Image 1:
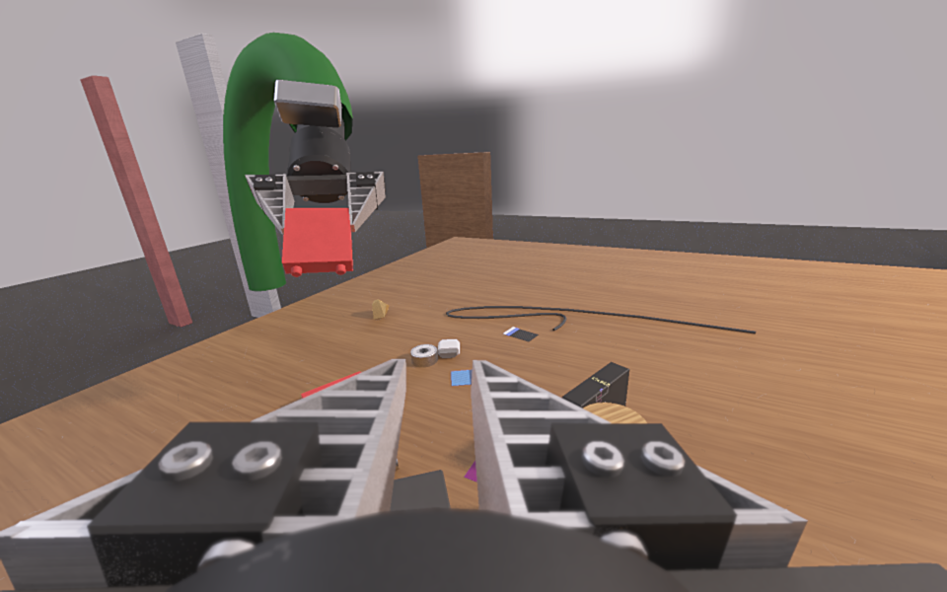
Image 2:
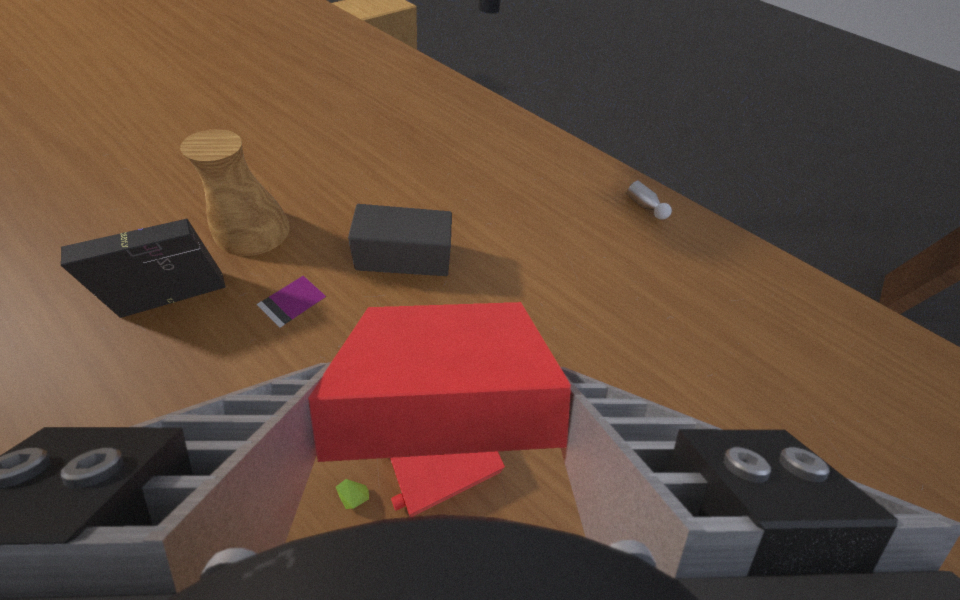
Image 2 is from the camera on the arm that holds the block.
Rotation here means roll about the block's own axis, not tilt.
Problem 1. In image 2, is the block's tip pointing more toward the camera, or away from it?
Away
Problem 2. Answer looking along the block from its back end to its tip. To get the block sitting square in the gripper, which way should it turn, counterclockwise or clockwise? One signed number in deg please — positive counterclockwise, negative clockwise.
-3.8
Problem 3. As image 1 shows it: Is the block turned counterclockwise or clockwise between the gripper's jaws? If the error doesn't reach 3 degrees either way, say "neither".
Clockwise
